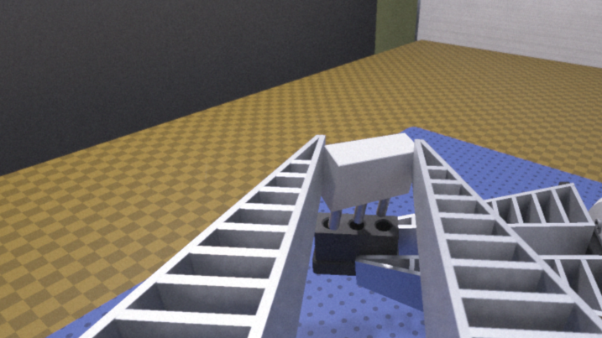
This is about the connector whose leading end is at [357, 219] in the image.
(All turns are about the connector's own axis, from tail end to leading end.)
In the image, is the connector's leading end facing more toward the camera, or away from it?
away
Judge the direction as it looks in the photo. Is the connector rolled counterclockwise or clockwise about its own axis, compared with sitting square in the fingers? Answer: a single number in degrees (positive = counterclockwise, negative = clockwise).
30.3
